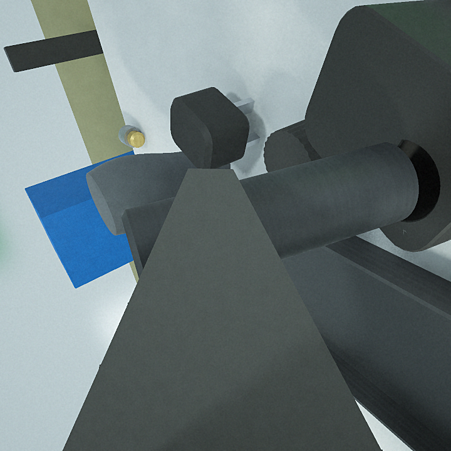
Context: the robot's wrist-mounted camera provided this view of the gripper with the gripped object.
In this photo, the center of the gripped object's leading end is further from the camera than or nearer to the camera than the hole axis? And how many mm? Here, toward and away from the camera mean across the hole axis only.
nearer, 0.6 mm
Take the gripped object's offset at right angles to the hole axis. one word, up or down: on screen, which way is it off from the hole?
up
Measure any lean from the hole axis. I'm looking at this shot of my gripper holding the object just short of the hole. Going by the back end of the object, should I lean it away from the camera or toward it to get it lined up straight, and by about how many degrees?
Toward the camera, 4°
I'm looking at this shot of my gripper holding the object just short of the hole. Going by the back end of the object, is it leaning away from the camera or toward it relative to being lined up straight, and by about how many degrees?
Away from the camera, 4°
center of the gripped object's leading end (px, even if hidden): [388, 181]
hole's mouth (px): [400, 181]
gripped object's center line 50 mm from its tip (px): [207, 234]
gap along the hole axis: 4.4 mm
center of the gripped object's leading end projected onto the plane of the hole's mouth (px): [401, 177]
